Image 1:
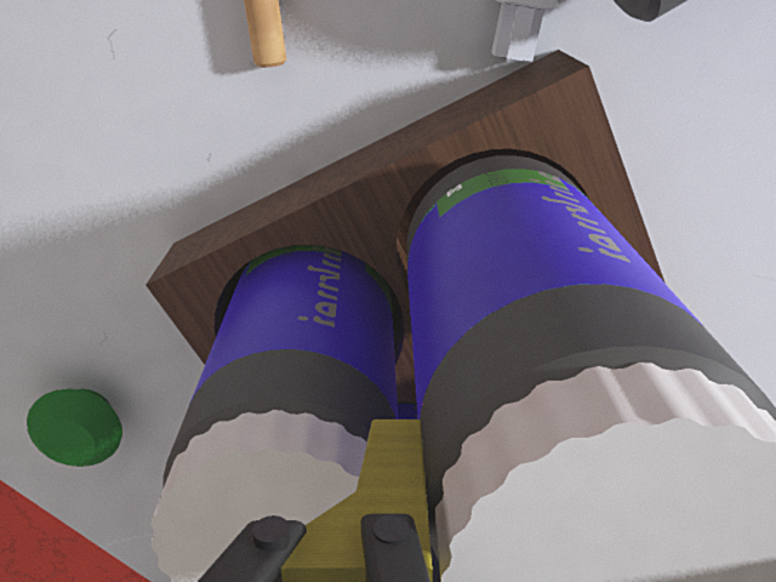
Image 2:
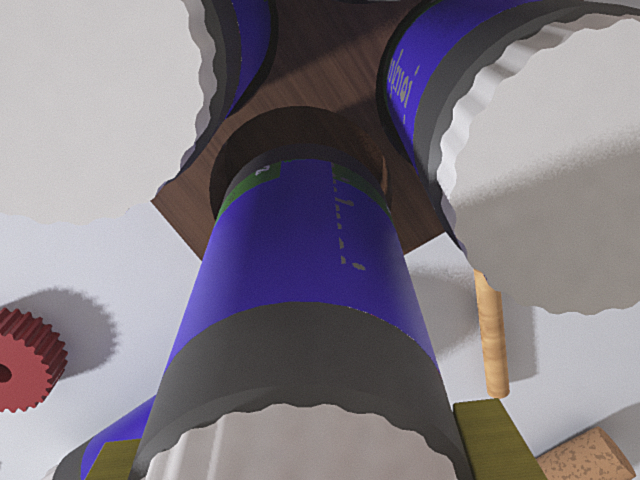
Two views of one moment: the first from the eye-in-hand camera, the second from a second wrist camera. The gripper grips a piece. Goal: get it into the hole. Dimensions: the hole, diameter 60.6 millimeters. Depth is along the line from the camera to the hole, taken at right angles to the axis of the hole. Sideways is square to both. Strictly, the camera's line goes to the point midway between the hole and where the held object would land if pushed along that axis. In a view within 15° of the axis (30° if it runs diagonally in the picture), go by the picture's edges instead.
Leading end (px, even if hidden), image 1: (499, 245)
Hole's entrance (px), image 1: (496, 247)
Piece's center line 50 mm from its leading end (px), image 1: (533, 327)
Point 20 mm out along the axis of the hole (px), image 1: (508, 276)
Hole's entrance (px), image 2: (300, 197)
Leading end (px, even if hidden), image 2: (305, 221)
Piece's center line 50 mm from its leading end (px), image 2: (304, 311)
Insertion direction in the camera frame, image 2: [0.01, -0.43, 0.90]
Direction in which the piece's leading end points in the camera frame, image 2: [-0.02, -0.46, 0.89]
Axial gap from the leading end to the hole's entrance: 9.8 mm
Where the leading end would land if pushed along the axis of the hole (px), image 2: (306, 210)
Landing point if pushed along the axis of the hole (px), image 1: (493, 233)

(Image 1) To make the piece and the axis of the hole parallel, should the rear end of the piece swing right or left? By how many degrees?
0°

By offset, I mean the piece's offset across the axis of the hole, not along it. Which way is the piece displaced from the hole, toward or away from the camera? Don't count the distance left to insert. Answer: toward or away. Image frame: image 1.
toward

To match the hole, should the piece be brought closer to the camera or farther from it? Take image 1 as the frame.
Farther

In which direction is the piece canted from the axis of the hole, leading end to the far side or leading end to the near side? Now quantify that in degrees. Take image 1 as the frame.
Far side, 2°

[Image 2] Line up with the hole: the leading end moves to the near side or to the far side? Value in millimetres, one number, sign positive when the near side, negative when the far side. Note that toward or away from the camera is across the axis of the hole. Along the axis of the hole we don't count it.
4.3

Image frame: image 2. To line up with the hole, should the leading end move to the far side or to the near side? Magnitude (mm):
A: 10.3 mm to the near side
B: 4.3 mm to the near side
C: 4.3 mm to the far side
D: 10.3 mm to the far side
B
